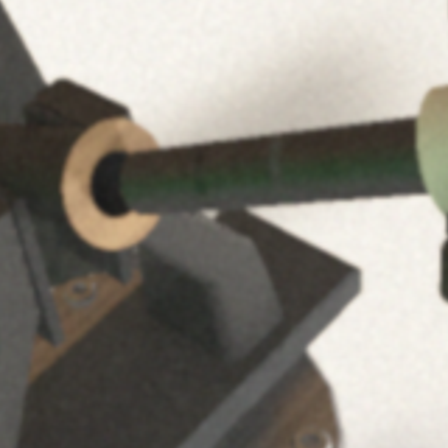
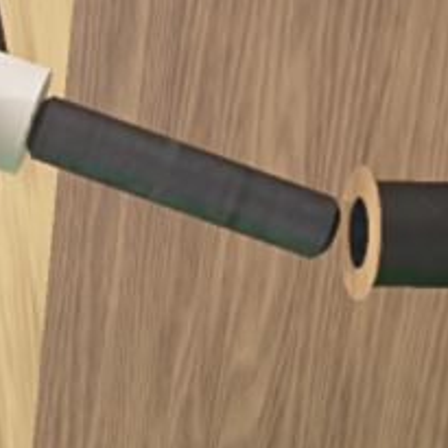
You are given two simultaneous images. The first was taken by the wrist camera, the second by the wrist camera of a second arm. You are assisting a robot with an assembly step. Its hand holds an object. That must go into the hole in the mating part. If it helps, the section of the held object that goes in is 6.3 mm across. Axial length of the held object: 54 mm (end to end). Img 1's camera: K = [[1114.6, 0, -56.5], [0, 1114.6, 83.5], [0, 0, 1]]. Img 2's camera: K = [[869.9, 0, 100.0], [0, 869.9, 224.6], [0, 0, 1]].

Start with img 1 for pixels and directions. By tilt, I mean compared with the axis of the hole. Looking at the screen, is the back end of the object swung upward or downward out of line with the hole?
upward
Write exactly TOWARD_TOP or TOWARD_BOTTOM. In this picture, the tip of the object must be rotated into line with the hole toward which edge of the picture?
TOWARD_TOP
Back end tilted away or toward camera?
away
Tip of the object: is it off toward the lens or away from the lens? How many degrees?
Toward the lens, 14°
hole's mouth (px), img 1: (116, 183)
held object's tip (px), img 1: (133, 184)
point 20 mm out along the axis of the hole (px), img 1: (264, 206)
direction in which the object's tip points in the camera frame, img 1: [-0.69, 0.14, 0.71]
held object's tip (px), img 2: (330, 231)
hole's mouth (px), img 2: (358, 233)
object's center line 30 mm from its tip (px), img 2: (33, 123)
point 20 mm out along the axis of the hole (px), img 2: (147, 227)
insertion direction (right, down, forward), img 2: [1.00, 0.03, 0.00]
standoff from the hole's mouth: 2.6 mm
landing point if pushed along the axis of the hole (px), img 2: (358, 231)
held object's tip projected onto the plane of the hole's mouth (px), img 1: (116, 181)
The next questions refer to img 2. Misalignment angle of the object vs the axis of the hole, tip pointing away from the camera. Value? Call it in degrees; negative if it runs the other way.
1
